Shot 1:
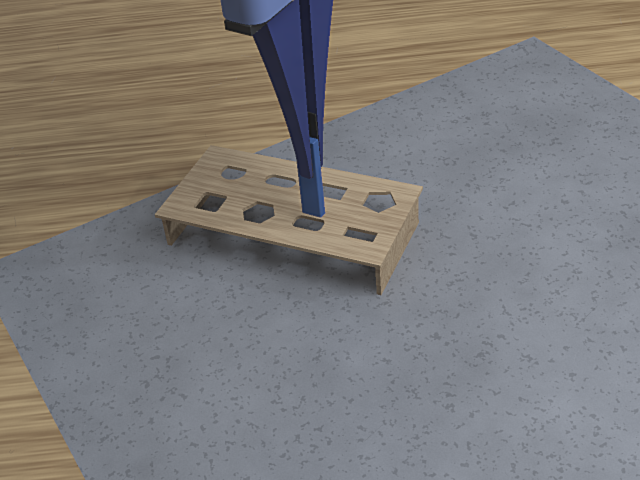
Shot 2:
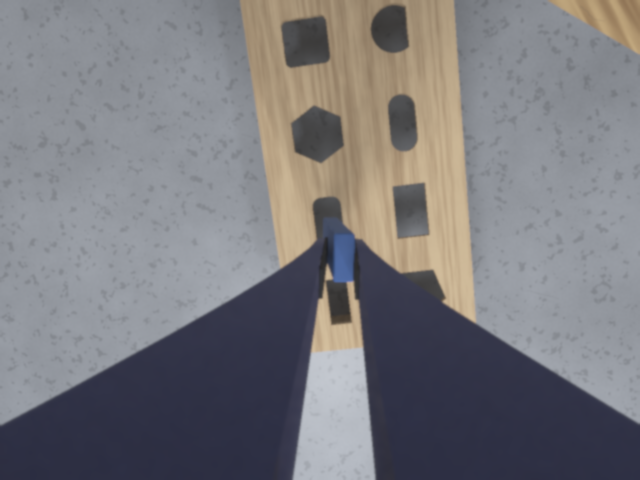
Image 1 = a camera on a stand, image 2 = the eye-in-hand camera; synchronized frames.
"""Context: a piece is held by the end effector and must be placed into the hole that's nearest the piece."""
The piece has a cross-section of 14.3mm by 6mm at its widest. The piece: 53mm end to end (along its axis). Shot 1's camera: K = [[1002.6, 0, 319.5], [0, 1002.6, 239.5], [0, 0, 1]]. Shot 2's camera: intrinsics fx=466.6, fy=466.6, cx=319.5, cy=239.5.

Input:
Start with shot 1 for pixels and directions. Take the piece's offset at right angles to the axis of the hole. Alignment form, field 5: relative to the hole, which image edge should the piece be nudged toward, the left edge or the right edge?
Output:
Left edge

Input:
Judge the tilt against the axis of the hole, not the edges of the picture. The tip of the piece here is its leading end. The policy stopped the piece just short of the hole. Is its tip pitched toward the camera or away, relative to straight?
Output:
Its tip is pitched toward the camera.

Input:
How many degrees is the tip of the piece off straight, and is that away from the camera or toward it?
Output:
7°, toward the camera

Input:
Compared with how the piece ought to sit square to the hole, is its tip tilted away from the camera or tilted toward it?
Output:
Toward it

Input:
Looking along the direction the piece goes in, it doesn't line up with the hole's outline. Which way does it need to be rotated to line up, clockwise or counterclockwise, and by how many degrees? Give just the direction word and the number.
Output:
counterclockwise 8

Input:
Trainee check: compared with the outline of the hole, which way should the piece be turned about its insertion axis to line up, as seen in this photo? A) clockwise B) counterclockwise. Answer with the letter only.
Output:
B

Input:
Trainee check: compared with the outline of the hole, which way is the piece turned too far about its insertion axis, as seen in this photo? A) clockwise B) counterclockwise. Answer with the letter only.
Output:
A

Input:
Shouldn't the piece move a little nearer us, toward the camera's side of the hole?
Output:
No
